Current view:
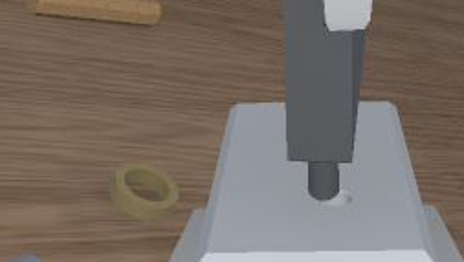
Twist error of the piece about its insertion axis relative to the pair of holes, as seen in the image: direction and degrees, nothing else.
clockwise 6°

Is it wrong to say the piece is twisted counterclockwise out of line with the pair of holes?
Yes

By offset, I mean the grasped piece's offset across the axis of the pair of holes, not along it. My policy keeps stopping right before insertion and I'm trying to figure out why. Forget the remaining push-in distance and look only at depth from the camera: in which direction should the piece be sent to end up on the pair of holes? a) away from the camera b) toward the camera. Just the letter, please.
a

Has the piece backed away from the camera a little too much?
No

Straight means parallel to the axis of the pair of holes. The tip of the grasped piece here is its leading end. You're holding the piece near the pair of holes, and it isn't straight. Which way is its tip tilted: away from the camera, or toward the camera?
away
